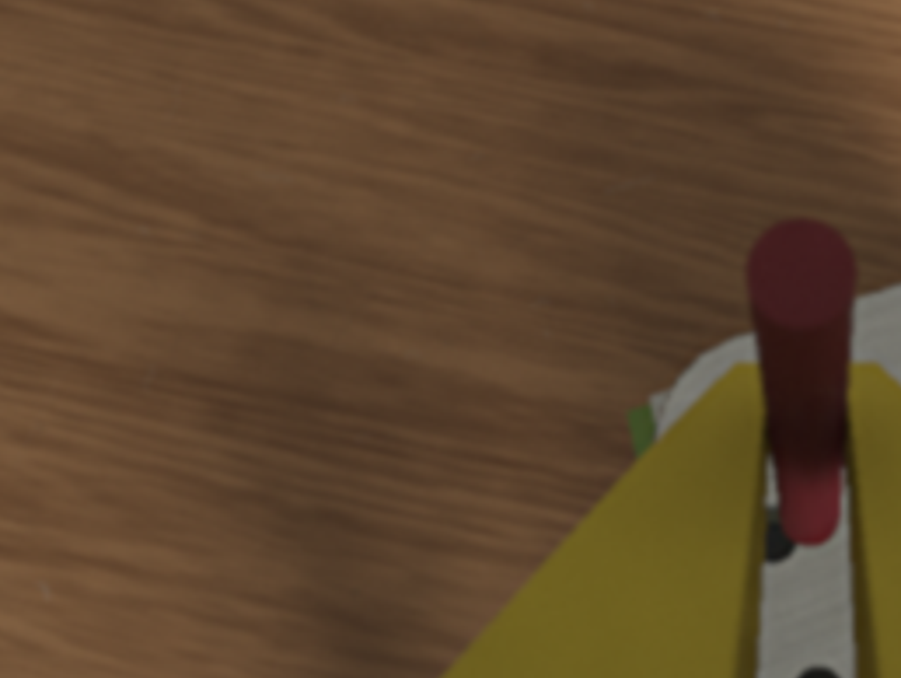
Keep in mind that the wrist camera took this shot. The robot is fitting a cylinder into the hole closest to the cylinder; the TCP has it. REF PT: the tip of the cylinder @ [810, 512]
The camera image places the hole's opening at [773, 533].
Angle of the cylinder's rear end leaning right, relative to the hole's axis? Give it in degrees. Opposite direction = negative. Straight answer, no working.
-3.2

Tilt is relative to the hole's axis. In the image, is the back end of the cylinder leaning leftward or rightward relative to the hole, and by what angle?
Leftward, 3.2°

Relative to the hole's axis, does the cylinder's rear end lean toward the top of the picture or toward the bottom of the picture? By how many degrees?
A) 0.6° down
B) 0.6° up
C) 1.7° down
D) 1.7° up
D

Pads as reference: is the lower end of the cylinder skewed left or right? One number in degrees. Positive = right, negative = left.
0.6

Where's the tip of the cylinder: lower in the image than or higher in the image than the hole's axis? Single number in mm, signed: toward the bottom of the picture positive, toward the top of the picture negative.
2.6

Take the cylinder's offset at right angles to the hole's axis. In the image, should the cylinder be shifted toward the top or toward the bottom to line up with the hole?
Toward the top

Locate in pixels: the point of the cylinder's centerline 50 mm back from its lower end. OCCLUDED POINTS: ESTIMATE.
[805, 376]

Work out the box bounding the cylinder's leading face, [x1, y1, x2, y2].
[779, 478, 840, 547]

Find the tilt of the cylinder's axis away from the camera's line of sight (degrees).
10.3°

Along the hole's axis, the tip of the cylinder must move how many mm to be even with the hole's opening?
Can't tell exactly when looking along the axis: roughly 29 to 48 mm. A side view would settle it.

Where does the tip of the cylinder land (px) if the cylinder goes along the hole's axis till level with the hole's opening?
[797, 556]
